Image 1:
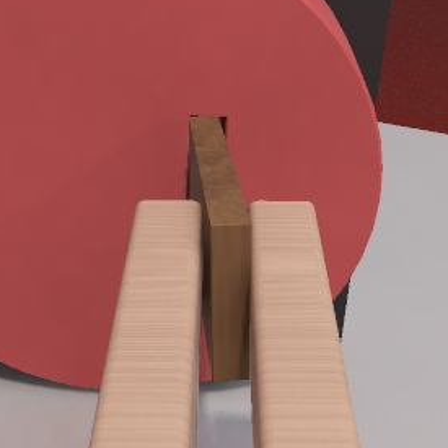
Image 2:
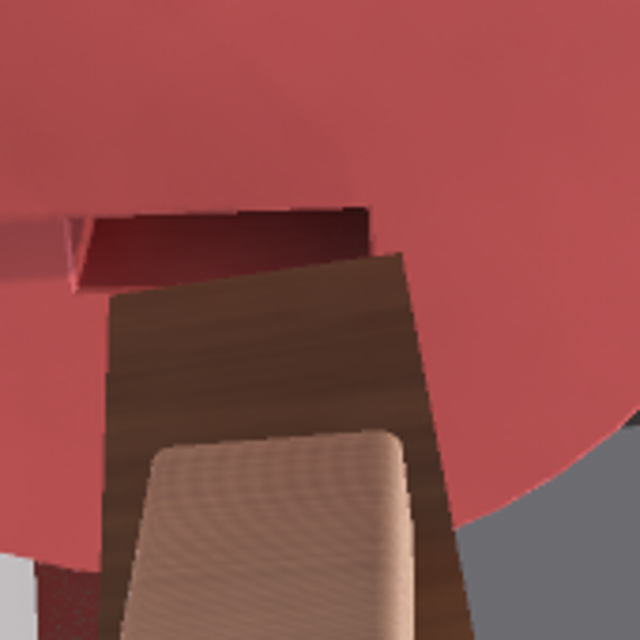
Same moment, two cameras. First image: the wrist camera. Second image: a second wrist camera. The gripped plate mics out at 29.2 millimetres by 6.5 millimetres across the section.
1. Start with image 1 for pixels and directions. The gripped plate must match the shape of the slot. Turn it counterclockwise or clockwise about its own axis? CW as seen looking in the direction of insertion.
clockwise

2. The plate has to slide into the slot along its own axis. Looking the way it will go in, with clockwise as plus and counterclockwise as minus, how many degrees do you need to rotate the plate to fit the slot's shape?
+3°

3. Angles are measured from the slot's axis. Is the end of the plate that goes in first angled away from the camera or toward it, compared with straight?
away

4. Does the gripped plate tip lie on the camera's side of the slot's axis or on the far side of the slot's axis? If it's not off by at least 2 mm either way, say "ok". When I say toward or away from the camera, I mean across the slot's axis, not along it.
camera's side

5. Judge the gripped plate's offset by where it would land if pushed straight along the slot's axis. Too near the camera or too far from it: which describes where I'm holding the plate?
Too near the camera.
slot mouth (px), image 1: (204, 176)
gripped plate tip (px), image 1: (204, 177)
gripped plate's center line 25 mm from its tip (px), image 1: (213, 223)
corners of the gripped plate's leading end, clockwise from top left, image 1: (188, 116), (217, 115), (218, 234), (190, 235)
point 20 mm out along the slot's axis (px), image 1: (202, 219)
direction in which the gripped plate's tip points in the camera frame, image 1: [-0.10, -0.31, 0.95]
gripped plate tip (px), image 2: (259, 298)
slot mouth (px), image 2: (220, 250)
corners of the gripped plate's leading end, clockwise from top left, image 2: (108, 294), (401, 251), (408, 303), (119, 345)
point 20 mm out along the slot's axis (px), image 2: (202, 365)
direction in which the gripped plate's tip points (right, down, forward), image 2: [-0.08, -0.42, 0.90]
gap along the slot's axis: 9.3 mm
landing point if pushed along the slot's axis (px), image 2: (265, 248)
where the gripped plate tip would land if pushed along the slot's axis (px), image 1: (204, 158)

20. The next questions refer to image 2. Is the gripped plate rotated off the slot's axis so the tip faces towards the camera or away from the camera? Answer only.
towards

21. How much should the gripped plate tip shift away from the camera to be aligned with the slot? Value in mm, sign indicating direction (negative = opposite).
+1.0
